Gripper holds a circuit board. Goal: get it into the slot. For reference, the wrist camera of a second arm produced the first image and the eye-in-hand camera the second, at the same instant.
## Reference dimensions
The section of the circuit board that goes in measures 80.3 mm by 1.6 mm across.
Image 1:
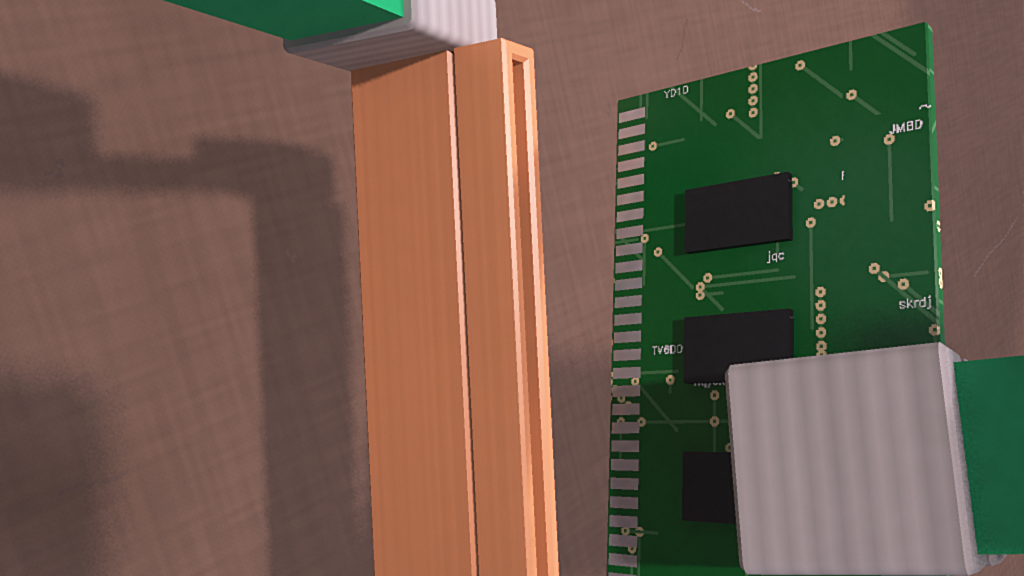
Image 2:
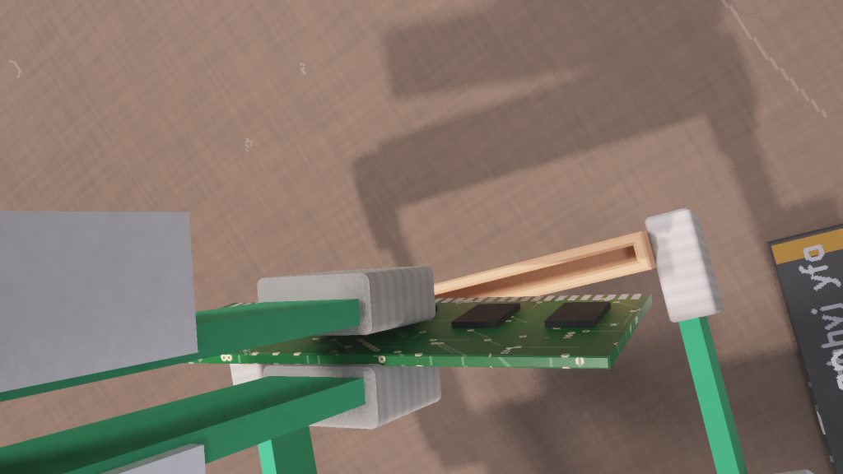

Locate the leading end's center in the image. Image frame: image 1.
(612, 445)

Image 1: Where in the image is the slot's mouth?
(537, 411)

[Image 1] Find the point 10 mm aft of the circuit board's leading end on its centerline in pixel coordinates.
(691, 446)

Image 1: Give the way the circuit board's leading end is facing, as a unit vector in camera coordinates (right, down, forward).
[-0.77, 0.09, 0.64]

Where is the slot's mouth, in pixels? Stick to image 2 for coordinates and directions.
(422, 305)

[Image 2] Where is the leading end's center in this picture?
(420, 302)

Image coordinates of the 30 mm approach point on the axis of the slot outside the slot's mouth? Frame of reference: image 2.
(348, 322)

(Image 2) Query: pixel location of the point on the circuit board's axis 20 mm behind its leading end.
(369, 331)

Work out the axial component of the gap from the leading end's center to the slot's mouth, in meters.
0.0093 m

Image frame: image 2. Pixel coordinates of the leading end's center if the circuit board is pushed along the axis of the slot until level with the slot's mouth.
(439, 298)

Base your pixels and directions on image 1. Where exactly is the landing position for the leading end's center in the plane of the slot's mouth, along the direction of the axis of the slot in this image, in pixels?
(541, 442)

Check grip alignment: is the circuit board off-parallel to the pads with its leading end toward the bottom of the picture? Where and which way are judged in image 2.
No

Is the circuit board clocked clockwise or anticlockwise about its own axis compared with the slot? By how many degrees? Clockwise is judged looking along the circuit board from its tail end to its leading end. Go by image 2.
Clockwise, 12°

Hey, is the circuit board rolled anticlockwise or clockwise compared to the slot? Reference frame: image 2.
Clockwise

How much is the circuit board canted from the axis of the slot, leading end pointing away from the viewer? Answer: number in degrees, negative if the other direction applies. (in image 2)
-3

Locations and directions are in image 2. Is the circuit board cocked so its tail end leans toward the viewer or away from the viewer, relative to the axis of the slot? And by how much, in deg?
Away, 3°

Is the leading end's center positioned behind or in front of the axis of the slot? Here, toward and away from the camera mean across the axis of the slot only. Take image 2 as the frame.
In front

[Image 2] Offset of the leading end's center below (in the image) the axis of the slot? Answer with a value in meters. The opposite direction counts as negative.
-0.0005

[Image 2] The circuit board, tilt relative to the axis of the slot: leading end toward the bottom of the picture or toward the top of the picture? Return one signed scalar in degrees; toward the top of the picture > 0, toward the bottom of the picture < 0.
+7

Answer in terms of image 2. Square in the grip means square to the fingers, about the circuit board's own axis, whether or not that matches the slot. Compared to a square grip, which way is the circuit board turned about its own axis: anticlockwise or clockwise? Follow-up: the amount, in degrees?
Clockwise, 1°
